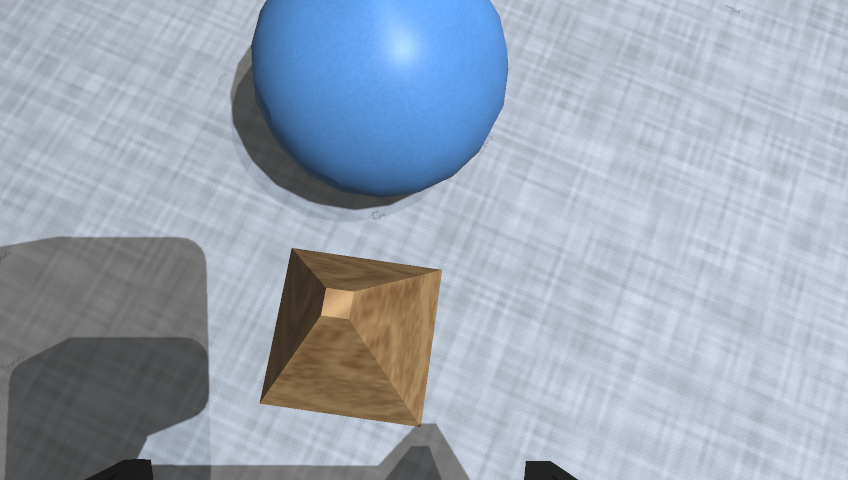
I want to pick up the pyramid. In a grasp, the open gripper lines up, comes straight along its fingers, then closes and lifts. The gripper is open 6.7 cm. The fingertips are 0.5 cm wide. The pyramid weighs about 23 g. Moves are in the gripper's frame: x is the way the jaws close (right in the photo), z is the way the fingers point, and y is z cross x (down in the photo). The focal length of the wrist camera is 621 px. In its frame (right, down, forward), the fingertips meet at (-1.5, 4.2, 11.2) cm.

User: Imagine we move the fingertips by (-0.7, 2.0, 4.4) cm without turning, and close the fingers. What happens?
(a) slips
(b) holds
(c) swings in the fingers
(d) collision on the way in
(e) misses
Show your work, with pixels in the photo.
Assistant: Open fingertips: (201, 416) and (462, 418)
Their height above the table: 1.0 cm
Way in: clear.
Between the pads: nothing. They close 0.1 cm to the side of it.
Answer: e

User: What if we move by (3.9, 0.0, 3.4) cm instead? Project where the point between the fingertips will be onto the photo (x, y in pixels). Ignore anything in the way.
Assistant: (520, 371)
